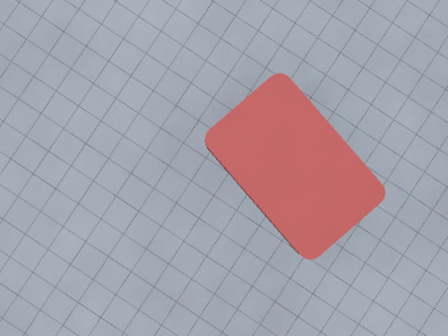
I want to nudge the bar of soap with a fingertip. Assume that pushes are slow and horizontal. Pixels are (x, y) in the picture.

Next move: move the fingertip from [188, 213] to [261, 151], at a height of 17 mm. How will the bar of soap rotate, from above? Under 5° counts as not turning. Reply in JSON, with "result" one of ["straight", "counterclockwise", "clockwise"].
{"result": "clockwise"}
